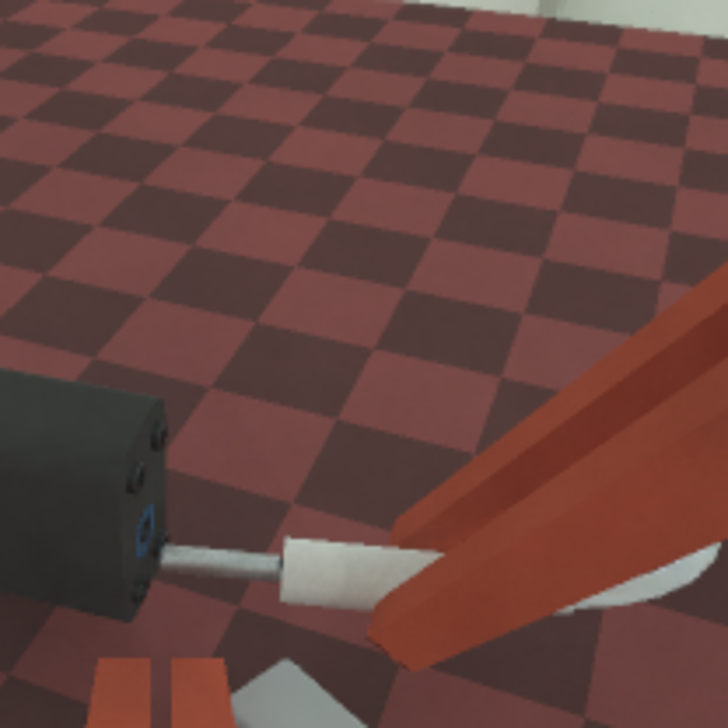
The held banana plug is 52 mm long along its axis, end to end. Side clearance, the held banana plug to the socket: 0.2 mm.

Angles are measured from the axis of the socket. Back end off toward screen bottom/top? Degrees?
Toward screen top, 7°
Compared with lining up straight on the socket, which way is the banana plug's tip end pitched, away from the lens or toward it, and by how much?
Toward the lens, 7°
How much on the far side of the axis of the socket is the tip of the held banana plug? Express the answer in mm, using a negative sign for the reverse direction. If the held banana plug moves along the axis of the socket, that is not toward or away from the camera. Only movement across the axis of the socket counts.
1.9
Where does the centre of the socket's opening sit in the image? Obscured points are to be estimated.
x=145, y=530
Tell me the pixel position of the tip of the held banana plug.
x=159, y=557
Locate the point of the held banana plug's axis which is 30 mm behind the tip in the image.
x=366, y=578
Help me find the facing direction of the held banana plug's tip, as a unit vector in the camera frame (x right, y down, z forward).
[-0.99, -0.08, 0.12]
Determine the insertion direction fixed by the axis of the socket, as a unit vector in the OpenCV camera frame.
[-0.95, -0.18, 0.26]
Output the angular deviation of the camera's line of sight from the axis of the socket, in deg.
75°
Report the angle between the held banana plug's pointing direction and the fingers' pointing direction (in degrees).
54°
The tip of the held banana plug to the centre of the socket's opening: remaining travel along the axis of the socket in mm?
2.5 mm
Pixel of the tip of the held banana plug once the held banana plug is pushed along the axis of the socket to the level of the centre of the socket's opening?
x=143, y=553
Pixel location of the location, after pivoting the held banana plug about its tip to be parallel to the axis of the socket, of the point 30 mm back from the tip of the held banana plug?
x=363, y=603
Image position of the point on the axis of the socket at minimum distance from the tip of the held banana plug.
x=161, y=534
